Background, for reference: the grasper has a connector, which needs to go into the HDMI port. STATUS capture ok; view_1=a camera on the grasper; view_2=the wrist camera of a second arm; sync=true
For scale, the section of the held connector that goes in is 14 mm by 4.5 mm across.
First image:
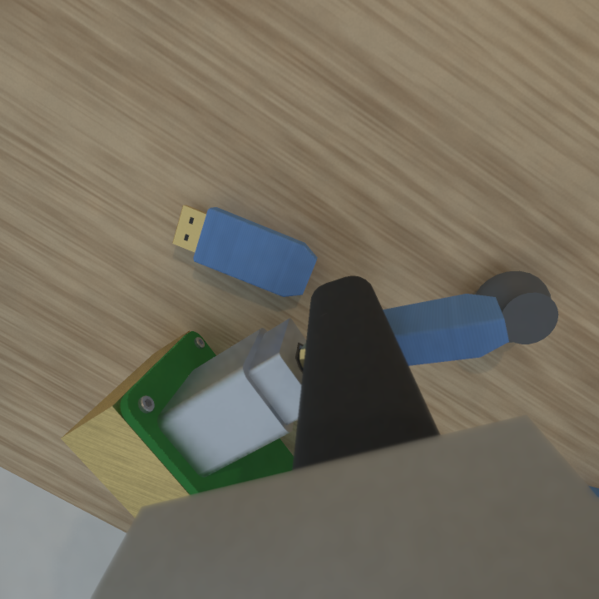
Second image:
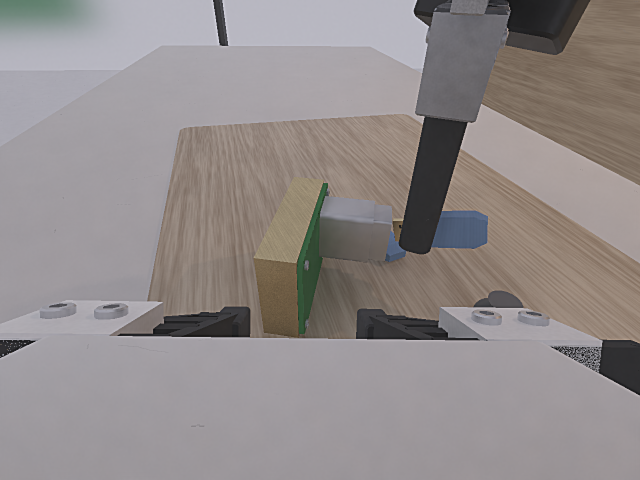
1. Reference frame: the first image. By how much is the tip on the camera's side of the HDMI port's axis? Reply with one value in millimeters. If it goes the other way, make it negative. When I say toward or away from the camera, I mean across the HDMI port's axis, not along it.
2.7

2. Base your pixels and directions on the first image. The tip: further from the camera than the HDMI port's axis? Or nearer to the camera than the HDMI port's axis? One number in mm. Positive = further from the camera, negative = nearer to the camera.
-2.7

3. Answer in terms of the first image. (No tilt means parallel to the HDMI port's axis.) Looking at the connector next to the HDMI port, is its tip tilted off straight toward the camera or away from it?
Its tip is tilted off away from the camera.

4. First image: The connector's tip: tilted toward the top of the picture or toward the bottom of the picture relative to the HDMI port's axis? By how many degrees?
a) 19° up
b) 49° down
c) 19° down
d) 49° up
a

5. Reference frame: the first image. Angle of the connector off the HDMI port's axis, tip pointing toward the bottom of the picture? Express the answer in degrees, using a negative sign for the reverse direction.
-19
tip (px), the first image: (307, 348)
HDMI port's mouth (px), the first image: (303, 358)
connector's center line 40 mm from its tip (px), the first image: (458, 324)
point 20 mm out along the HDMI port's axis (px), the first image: (362, 324)
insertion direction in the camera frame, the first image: [-0.83, 0.51, 0.22]
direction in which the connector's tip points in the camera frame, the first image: [-0.88, 0.20, 0.43]
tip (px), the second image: (394, 229)
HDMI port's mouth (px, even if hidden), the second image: (388, 233)
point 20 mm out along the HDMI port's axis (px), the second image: (422, 237)
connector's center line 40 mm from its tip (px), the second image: (468, 229)
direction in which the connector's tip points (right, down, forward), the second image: [-0.88, -0.03, 0.47]
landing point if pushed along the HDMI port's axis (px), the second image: (388, 228)
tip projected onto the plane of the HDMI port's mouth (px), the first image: (297, 354)

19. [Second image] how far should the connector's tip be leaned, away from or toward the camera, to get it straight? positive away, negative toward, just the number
-21°

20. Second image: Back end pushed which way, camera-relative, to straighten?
Away from the camera.
